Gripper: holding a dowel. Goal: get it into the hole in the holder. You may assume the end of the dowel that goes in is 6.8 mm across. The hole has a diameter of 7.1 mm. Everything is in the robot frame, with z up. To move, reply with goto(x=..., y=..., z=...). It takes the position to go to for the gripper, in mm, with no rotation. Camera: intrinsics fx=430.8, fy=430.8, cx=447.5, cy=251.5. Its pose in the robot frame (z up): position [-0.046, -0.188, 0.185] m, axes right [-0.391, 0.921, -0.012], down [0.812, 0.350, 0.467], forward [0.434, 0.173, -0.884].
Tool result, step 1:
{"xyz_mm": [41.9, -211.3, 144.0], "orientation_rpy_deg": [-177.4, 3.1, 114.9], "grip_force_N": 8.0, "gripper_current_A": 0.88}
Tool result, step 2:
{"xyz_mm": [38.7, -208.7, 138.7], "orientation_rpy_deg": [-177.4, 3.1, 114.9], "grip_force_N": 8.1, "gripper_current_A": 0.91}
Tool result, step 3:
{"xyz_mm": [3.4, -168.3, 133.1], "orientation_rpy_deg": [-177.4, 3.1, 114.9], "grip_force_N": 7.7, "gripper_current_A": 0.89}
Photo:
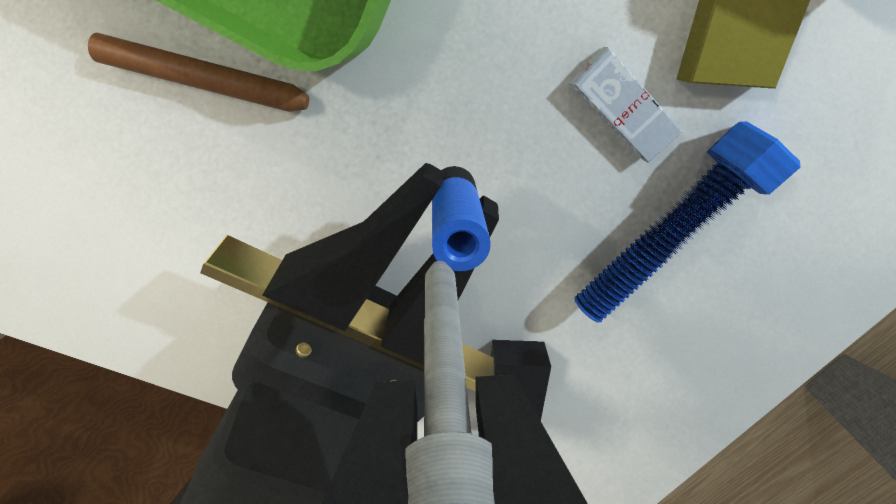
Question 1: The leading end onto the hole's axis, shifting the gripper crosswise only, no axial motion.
goto(x=-1.4, y=-164.6, z=132.9)
